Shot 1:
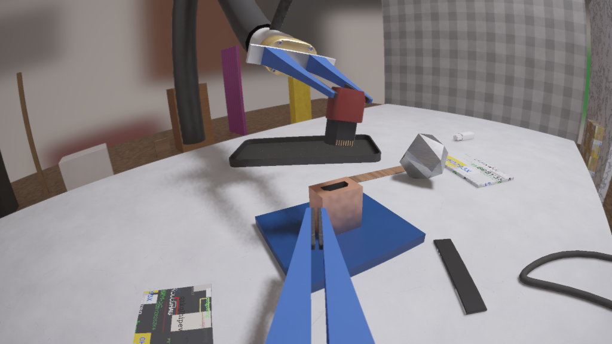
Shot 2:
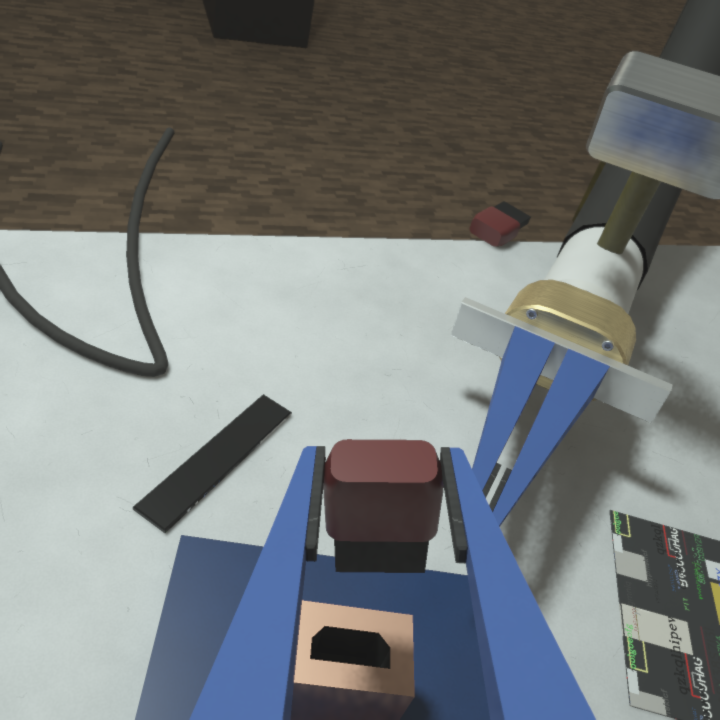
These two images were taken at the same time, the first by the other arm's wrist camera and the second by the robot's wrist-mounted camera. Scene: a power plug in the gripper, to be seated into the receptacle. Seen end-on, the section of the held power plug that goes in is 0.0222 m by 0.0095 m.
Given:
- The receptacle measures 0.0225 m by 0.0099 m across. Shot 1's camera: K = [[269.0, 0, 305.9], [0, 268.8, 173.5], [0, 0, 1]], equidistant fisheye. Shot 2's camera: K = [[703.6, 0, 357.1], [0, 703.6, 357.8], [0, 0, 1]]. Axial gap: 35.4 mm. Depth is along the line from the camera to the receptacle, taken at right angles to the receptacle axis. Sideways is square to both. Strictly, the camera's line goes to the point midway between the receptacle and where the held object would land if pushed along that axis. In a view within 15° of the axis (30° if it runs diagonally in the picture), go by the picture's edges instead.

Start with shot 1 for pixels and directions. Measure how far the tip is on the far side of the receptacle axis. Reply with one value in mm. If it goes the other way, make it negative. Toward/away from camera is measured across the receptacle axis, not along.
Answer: -6
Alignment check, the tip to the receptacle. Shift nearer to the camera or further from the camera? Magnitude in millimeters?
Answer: Further, 6 mm
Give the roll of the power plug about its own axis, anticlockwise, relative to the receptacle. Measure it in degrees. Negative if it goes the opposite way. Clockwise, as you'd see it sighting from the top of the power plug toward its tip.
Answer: 1
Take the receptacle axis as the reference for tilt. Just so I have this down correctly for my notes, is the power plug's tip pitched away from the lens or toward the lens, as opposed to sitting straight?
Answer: Toward
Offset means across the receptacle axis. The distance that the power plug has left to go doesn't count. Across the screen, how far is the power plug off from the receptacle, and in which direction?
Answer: 4 mm to the right
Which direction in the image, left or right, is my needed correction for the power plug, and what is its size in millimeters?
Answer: Left, 4 mm
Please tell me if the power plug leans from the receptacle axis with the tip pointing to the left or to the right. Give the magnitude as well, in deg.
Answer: Left, 9°
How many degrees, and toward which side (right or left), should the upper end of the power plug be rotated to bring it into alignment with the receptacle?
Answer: 9° to the left
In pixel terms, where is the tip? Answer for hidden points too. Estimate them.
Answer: [340, 144]
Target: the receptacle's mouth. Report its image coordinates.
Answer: [335, 186]
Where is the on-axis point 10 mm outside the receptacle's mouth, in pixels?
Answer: [335, 174]
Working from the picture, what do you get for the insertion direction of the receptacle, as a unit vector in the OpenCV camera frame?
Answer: [0.05, 0.92, 0.39]
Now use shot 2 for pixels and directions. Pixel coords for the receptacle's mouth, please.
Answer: [351, 646]
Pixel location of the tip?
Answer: [379, 555]
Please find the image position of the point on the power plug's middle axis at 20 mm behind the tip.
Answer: [381, 511]
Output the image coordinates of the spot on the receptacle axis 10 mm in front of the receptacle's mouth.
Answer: [358, 630]
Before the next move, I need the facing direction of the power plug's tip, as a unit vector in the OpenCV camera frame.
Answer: [0.00, 0.71, 0.70]
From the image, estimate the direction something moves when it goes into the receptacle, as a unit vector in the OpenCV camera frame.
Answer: [-0.20, 0.71, 0.67]
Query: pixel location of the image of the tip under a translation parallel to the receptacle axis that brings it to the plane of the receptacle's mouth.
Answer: [352, 620]
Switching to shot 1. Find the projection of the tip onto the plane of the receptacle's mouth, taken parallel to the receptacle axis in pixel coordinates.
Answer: [340, 189]
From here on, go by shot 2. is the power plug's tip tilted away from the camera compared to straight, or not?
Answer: yes
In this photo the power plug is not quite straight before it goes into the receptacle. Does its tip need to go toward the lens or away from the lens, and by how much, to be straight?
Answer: Toward the lens, 6°
